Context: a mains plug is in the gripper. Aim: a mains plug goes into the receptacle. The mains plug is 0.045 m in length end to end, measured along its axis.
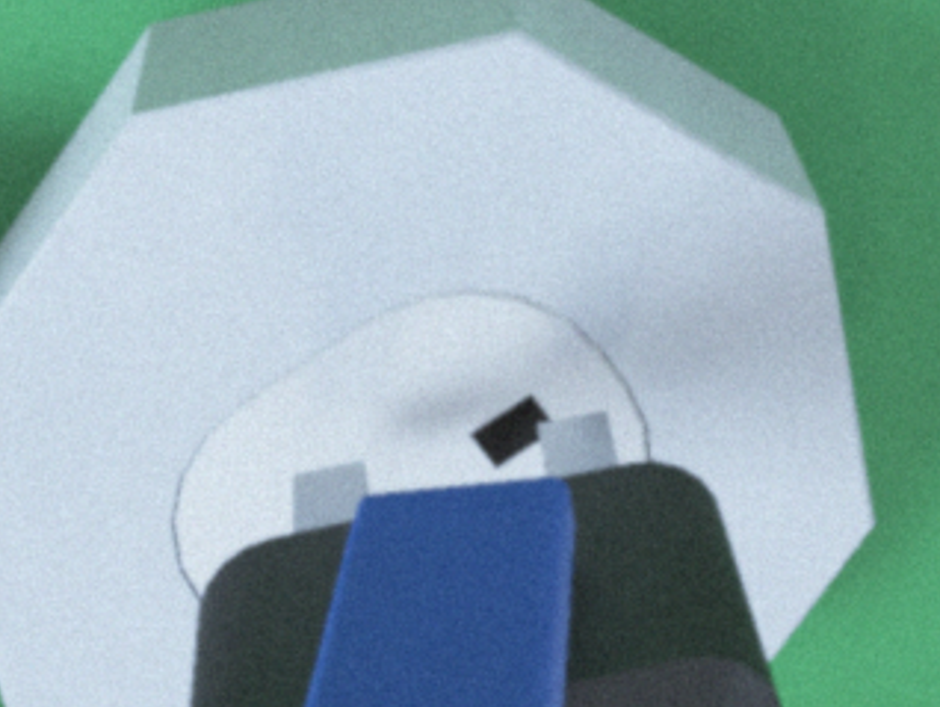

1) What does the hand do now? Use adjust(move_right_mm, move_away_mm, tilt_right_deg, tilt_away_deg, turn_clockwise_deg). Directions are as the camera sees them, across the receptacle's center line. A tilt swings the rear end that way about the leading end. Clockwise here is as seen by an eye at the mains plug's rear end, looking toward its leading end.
adjust(-3.8, 7.6, -1, 1, -25)
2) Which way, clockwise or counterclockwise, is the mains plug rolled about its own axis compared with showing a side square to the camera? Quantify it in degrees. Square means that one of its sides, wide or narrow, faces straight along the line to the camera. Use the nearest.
counterclockwise, 2.9°
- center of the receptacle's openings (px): (415, 495)
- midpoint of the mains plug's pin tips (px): (454, 457)
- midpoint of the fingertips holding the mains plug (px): (489, 658)
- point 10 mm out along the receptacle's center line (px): (419, 567)
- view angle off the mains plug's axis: 34.0°
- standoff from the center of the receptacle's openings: 6 mm
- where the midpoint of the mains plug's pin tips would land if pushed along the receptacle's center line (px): (450, 419)
